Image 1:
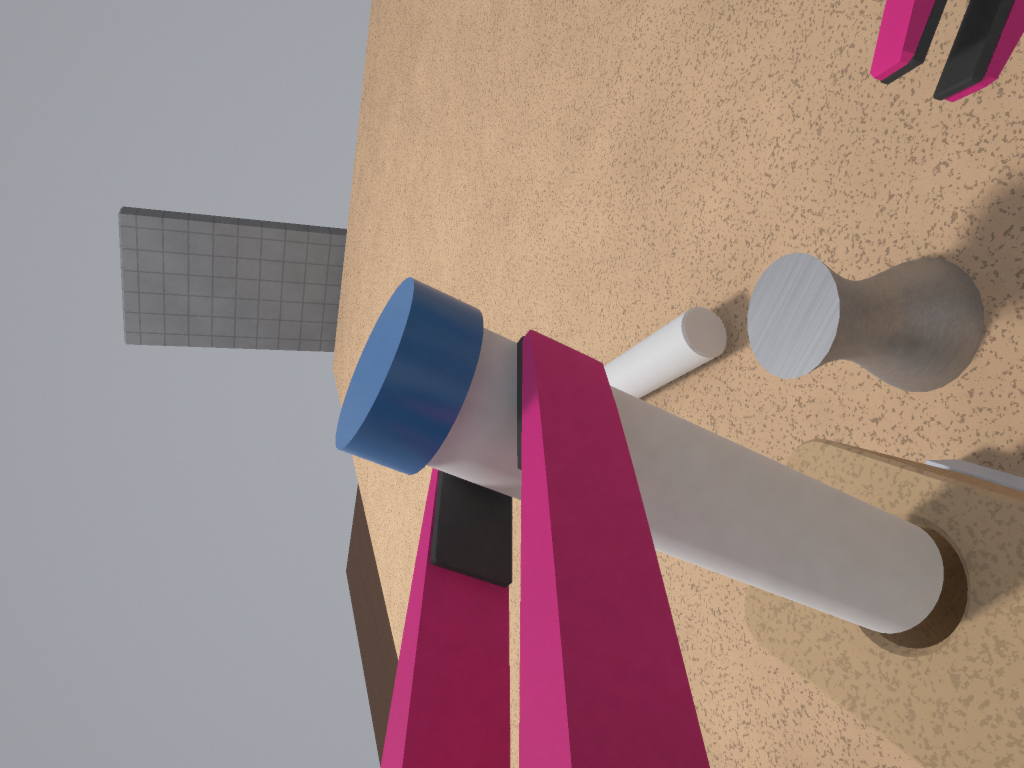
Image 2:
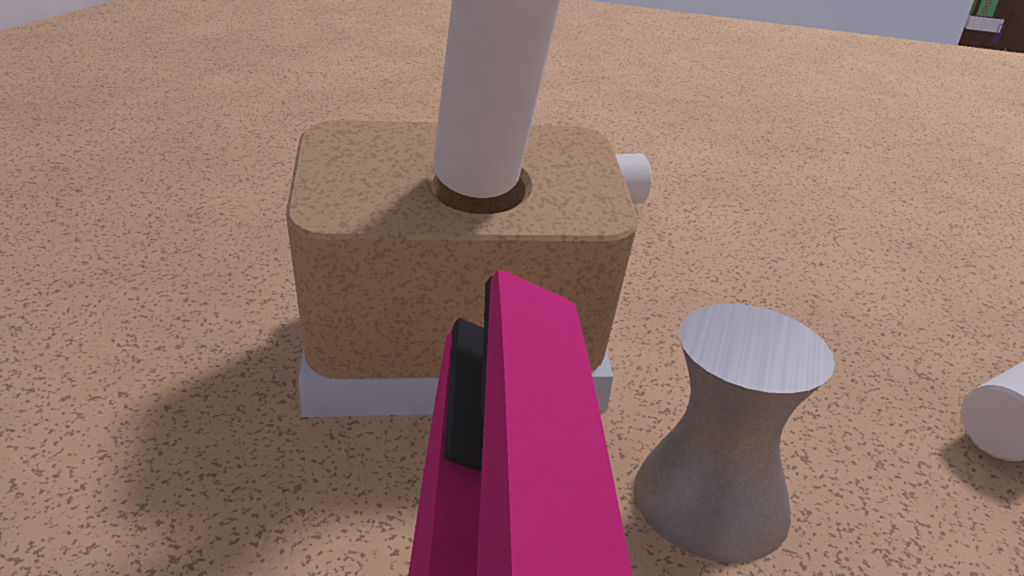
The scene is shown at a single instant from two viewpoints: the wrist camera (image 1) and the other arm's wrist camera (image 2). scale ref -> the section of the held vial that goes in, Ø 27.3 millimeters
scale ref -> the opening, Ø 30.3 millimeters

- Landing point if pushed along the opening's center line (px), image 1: (908, 579)
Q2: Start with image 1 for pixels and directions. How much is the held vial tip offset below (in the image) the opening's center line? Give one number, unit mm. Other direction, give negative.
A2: -1.2
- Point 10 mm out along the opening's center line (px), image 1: (873, 578)
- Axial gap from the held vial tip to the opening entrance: 6.0 mm
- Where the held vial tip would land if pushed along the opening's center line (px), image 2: (475, 184)
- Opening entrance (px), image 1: (902, 583)
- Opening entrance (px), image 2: (479, 181)
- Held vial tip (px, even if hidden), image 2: (476, 168)
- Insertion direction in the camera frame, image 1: [0.89, 0.21, 0.40]
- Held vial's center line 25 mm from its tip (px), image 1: (818, 546)
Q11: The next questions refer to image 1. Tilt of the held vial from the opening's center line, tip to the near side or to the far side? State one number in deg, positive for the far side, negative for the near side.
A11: -1
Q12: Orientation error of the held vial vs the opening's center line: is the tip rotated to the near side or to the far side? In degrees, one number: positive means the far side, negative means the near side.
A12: -1
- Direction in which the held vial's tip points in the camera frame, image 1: [0.86, 0.37, 0.35]
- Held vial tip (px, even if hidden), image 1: (892, 576)
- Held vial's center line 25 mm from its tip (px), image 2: (487, 104)
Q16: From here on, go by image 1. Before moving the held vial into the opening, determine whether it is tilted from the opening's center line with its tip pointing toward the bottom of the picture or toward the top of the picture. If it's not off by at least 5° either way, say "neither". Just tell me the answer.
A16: Down
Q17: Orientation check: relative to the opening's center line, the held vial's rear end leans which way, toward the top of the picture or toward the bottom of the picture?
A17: Up
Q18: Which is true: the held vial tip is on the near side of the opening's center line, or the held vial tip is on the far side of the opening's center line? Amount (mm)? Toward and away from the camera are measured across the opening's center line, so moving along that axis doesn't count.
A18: 1.8 mm to the near side
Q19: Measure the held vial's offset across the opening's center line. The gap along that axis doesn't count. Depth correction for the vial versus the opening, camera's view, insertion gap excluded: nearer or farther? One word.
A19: farther
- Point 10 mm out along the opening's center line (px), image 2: (481, 155)
